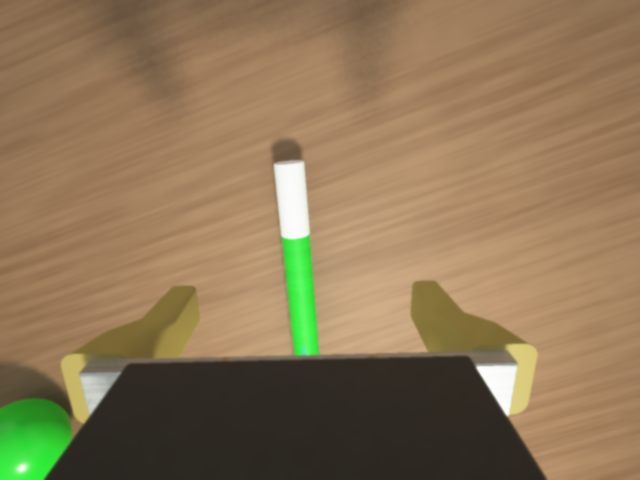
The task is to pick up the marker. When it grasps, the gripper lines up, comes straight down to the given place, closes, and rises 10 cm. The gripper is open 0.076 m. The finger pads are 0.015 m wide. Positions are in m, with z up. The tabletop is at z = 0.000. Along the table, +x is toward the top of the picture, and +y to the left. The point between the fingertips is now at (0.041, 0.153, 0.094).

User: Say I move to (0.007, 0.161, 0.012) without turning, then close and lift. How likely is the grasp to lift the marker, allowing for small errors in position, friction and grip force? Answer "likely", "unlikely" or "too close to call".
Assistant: too close to call
